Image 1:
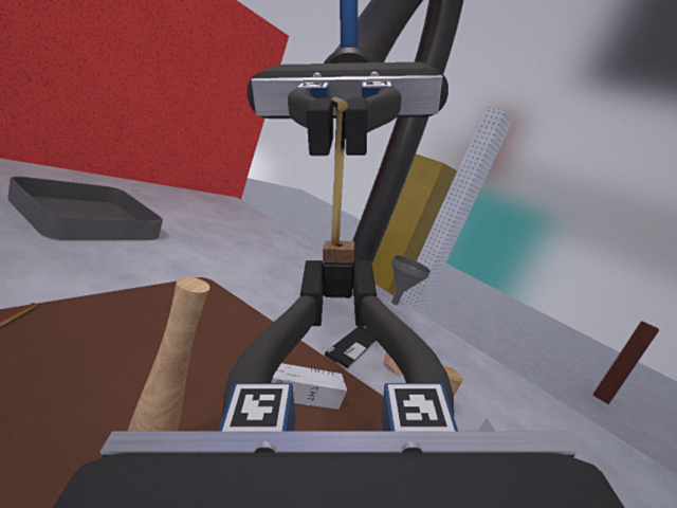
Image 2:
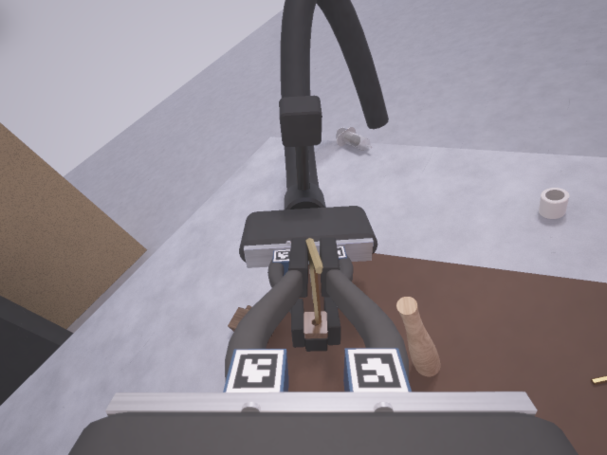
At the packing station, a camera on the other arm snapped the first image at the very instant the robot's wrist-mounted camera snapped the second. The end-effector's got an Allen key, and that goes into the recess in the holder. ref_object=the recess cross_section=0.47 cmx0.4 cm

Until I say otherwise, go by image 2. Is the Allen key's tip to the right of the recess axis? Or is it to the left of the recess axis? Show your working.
Tip at (318, 321), recess at (315, 322)
Gap along the axis ≈ 0.8 mm
Pushed straight in, it lands at (318, 322)
Its miss has a component of 3.1 px right
Scale that way ≈ 1.66 px/mm
Offset = 3.1 / 1.66 = 1.9 mm
So: right
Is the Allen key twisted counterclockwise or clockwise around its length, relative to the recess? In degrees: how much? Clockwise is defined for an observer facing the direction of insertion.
Unclear from this view: probably between 6° counterclockwise and 44° counterclockwise. A closer look or another angle would help.
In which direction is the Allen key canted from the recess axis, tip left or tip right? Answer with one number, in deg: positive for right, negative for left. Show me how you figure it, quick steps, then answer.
Tip at (318, 321)
50 mm back along its center line: (311, 257)
If it were straight, that would be at (316, 267)
The difference has a component of 4.2 px left
At about 1.98 px/mm, that's 4.2 / 1.98 = 2.1 mm
Its tail end leans asin(2.1 / 50) = 2° that way, so its tip points right
So: 2
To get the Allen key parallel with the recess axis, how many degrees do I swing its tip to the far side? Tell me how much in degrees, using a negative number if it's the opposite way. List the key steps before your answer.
If it were straight, the Allen key would be seen about 31° from end-on
It's seen about 40° from end-on
Its tail end leans 40 - 31 = 9° to the far side, so its tip points to the near side
So: 9
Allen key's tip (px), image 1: (335, 243)
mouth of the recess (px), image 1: (339, 245)
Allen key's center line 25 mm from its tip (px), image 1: (337, 190)
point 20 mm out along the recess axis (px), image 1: (339, 201)
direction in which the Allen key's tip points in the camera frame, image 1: [-0.05, 0.90, 0.44]
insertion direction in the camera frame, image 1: [-0.01, 0.95, 0.30]
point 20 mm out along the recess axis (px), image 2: (314, 303)
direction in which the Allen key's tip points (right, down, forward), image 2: [0.09, 0.83, 0.55]
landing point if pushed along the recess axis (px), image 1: (335, 244)
